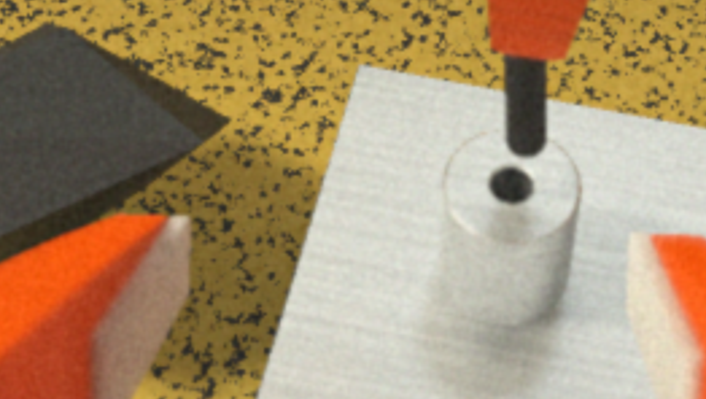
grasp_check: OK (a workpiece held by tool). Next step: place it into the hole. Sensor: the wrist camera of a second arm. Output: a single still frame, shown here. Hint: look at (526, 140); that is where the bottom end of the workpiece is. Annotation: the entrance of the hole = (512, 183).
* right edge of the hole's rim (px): (533, 185)
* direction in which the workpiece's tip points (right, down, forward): [0.03, 0.60, 0.80]
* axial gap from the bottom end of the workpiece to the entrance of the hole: 8.4 mm
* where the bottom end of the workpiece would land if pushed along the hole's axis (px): (522, 181)
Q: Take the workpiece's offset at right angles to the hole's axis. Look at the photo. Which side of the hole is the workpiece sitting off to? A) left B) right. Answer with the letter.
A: B
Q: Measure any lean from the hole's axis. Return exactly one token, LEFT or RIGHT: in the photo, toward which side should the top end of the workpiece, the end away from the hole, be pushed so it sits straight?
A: RIGHT
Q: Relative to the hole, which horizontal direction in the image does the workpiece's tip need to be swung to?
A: Left
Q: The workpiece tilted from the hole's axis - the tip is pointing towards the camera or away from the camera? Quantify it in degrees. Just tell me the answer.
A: 3° away
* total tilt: 4°
